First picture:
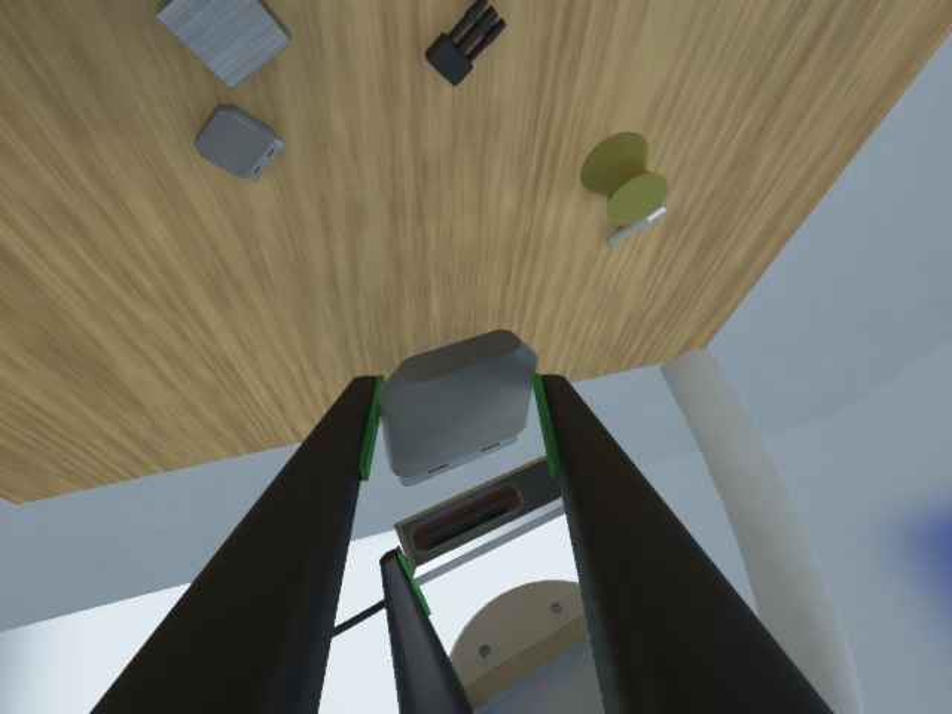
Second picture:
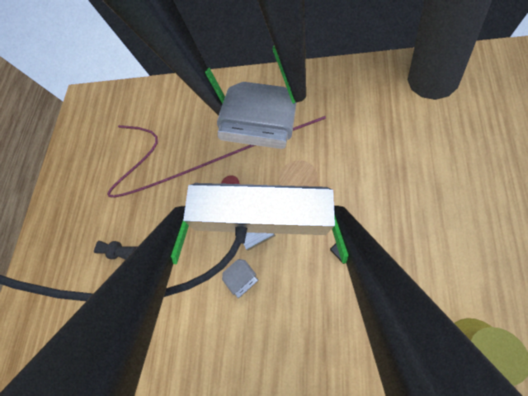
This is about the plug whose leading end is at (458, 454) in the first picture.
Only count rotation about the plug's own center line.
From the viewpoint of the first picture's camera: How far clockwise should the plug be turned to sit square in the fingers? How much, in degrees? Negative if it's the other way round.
26

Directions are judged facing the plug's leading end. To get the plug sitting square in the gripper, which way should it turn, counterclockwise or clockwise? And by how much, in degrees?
counterclockwise, 26 deg

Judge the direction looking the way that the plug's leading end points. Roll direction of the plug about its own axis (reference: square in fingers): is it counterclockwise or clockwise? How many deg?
counterclockwise, 26 deg
